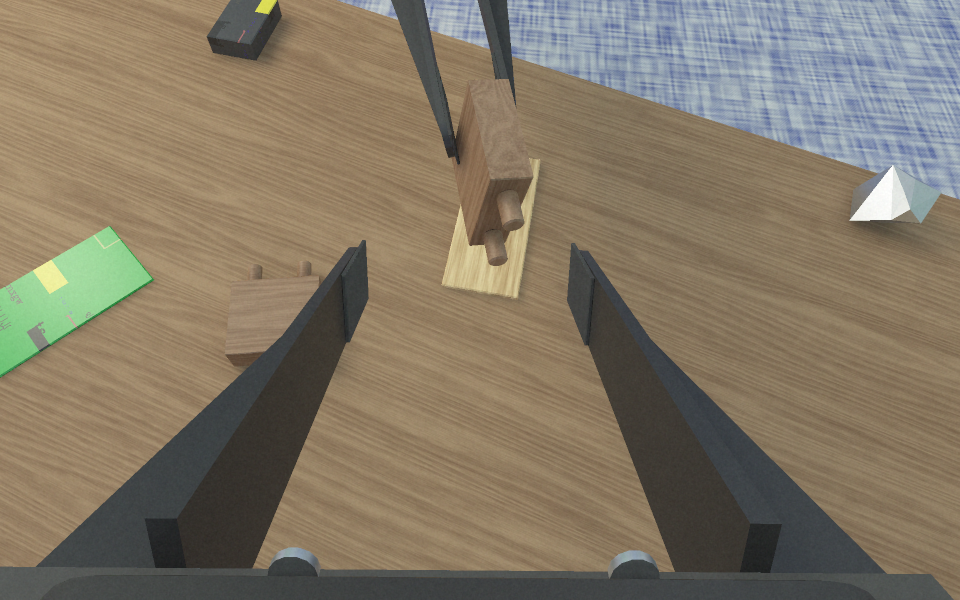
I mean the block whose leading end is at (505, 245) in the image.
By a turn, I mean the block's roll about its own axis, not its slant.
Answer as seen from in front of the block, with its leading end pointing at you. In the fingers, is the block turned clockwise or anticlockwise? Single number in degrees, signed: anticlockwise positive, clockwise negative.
-18
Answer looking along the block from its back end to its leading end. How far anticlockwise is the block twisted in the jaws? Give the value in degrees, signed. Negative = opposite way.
18
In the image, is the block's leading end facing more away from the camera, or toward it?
Toward
